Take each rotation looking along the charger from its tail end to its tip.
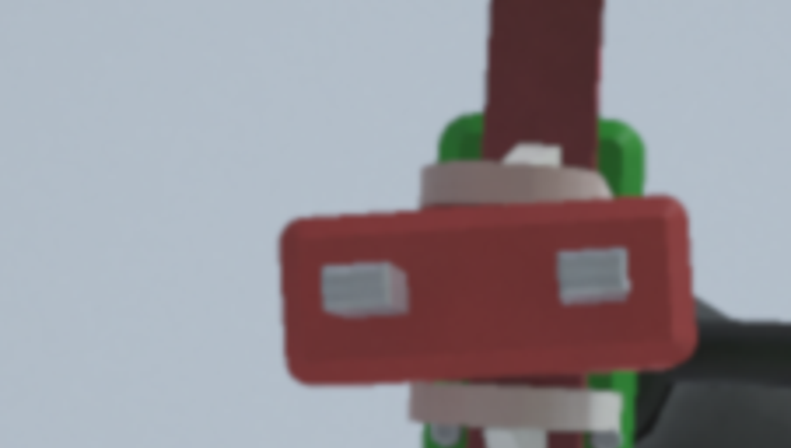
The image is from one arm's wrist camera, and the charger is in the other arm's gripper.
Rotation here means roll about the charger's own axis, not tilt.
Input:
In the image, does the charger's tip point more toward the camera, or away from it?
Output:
toward
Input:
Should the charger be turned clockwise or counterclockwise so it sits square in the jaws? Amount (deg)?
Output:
counterclockwise, 6 degrees
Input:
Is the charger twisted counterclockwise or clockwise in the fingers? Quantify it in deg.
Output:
clockwise, 6 degrees
